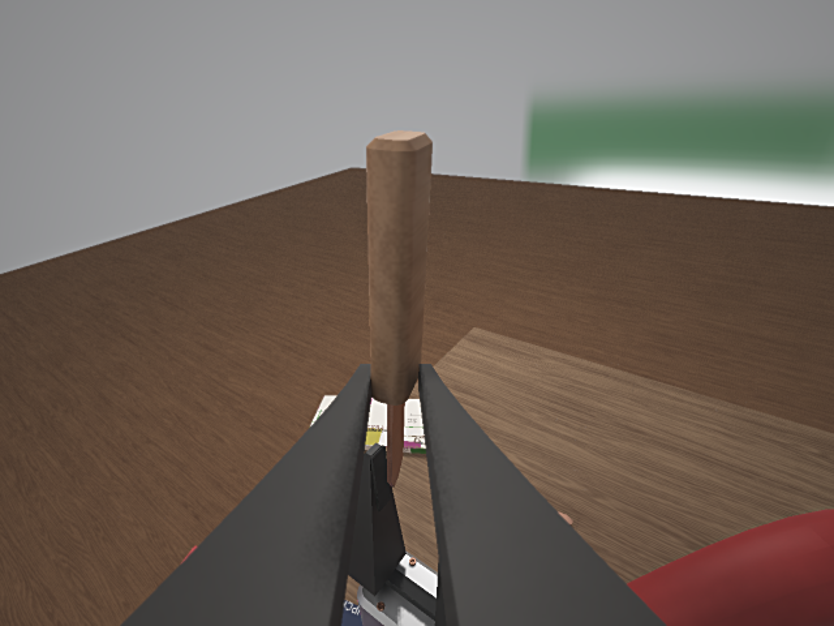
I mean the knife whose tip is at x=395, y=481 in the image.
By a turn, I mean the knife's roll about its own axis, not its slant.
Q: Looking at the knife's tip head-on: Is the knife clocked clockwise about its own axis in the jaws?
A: No
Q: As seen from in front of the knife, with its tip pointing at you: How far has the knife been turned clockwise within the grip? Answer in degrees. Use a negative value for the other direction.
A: -19
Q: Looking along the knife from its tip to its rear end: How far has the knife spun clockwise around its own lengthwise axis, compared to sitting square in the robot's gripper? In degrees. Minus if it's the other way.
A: -19
